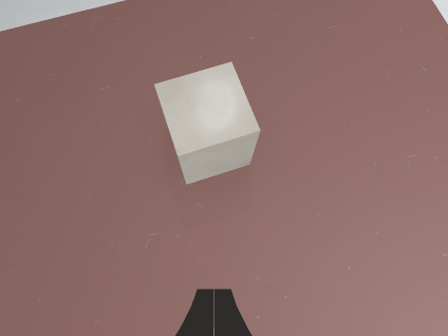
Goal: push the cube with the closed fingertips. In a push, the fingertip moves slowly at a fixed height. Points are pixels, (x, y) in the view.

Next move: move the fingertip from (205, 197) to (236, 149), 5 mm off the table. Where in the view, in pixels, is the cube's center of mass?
(207, 128)

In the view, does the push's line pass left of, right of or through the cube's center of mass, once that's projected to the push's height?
Right of it

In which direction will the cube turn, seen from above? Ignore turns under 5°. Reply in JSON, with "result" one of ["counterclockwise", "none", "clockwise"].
{"result": "counterclockwise"}
